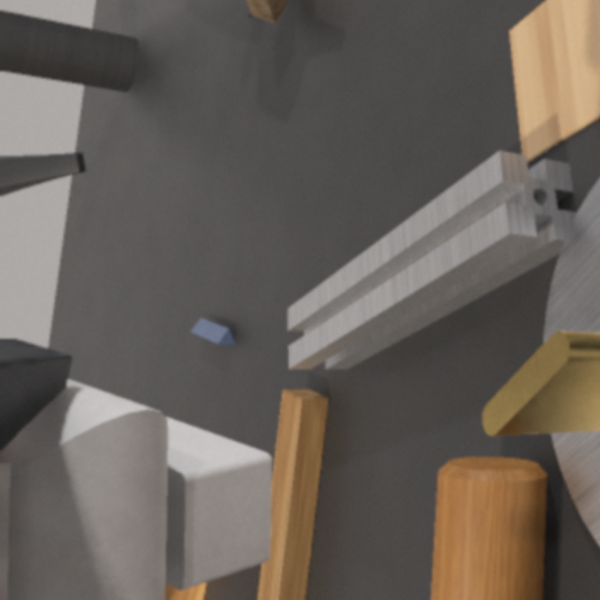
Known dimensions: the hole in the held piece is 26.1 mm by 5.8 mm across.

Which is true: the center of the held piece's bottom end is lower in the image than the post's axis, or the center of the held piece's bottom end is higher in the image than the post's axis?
lower
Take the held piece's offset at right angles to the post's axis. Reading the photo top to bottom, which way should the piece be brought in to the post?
Toward the top
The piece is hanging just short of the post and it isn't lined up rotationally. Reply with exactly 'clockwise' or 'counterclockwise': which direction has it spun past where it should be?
clockwise
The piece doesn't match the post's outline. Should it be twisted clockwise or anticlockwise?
anticlockwise
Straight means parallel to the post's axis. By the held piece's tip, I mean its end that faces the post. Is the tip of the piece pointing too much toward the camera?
No
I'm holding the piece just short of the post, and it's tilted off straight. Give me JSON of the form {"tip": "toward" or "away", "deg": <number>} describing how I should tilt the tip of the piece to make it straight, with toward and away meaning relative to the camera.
{"tip": "toward", "deg": 12}
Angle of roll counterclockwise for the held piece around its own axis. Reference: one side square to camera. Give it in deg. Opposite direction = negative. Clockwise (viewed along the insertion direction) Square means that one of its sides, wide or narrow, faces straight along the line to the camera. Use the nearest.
-19
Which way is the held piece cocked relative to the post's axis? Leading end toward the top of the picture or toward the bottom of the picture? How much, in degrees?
9° up
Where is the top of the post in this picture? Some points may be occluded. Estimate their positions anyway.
(523, 385)
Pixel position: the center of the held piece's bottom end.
(197, 476)
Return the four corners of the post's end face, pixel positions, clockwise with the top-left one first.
(561, 325), (572, 355), (488, 441), (480, 411)
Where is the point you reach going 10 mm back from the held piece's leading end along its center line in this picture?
(111, 497)
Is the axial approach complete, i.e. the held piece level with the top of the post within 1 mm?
no
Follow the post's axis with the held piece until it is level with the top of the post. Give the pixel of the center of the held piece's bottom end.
(519, 456)
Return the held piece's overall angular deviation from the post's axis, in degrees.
15
